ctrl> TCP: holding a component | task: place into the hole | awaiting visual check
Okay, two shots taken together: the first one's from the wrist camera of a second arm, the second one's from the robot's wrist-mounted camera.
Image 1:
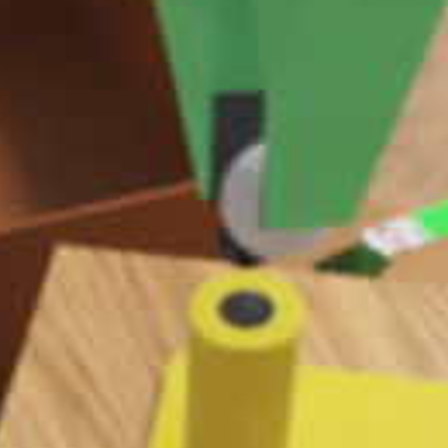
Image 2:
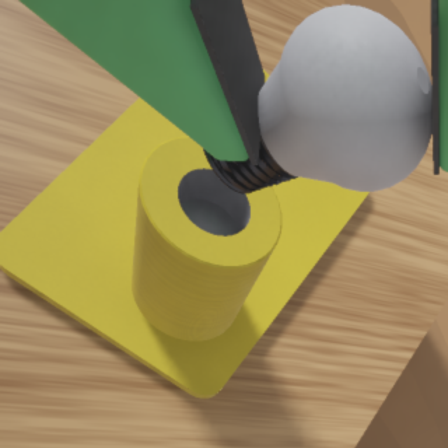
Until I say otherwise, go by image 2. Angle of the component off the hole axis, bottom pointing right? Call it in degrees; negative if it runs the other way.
-31
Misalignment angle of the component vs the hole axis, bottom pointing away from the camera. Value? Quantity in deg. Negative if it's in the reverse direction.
-9
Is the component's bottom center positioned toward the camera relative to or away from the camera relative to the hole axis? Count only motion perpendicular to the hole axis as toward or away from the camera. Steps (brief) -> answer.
Image 2: bottom at (229, 154), hole at (215, 202)
Image 1: bottom at (244, 242), hole at (246, 309)
Let g be the gap along the axis, d the offset away from image 2's camera, and s the offset to the right in image 2
s ≈ 0.0 mm
In image 2 it looks 7.7 mm out along the axis: 0.48 g + 0.88 d = 7.7
In image 1 it looks 13.4 mm out along the axis: 0.72 g + 0.15 d - 0.67 s = 13.4
Solving: g = 18.9 mm, d = -1.6 mm
Answer: Toward
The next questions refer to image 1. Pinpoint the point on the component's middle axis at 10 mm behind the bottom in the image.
(257, 226)
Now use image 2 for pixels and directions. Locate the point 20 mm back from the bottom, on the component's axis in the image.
(327, 117)
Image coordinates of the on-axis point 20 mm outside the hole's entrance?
(233, 143)
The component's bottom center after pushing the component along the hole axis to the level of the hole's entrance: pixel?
(213, 208)
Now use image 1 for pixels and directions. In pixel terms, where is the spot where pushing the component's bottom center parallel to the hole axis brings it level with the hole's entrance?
(239, 309)
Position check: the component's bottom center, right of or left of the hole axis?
Left
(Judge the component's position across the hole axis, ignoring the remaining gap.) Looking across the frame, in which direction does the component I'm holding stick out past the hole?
To the left.
